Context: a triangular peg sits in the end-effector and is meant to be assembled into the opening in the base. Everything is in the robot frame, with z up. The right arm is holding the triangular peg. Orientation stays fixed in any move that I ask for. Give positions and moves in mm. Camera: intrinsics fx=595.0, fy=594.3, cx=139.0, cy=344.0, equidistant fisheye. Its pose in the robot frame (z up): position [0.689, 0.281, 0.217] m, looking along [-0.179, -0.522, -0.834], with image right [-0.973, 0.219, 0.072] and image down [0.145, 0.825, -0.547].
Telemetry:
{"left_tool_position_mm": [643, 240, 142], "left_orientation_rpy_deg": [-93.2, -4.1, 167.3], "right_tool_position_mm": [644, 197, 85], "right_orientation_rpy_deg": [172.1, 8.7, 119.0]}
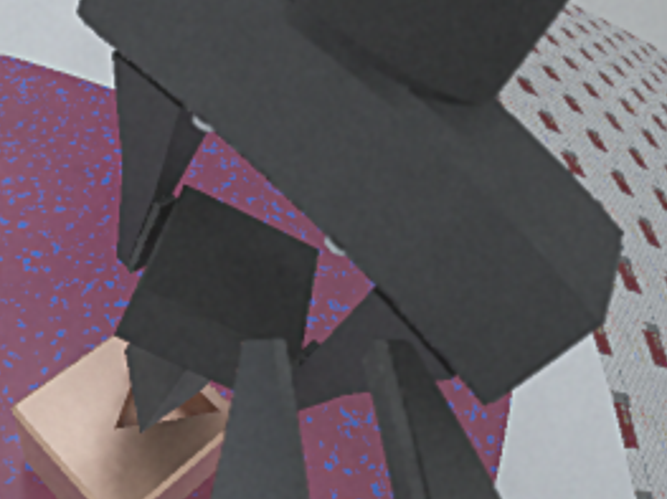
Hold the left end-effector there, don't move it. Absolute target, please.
[643, 240, 142]
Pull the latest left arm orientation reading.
[-93.2, -4.1, 167.3]
